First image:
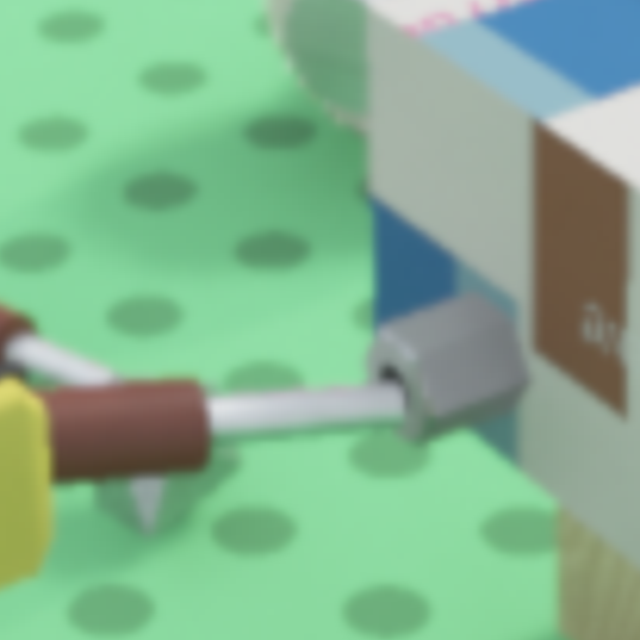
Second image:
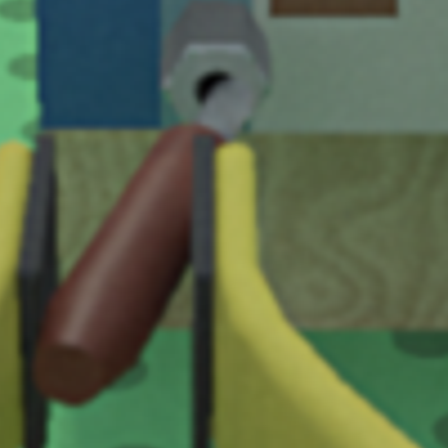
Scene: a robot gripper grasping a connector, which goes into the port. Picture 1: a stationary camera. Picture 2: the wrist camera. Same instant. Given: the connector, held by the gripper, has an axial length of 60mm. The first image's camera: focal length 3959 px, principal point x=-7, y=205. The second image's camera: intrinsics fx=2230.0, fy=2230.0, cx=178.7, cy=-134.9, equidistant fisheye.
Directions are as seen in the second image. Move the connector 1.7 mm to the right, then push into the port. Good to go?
Not yet. That move goes the wrong way. Swing the connector's back end 12° to the right and 9° away from the viewer, pivoting on its leading end. Shift the connector 1.7 mm to the left. Then guide it straight in.
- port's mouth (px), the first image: x=395, y=388
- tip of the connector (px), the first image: x=401, y=404
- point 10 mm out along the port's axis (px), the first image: x=293, y=427
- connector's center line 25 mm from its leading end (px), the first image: x=113, y=431
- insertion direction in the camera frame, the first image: [0.87, -0.30, 0.39]
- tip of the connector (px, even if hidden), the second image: x=234, y=96
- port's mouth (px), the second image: x=216, y=90
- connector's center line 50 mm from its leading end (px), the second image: x=101, y=319
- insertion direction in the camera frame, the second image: [0.01, -0.39, 0.92]
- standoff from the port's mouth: 0.5 mm
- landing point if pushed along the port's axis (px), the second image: x=234, y=94
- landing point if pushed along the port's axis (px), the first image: x=407, y=402
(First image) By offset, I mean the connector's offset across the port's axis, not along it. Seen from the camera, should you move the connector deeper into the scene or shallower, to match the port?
Deeper
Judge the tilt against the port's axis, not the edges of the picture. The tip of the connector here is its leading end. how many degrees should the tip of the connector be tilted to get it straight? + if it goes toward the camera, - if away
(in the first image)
-4°
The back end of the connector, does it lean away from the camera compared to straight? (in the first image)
Yes
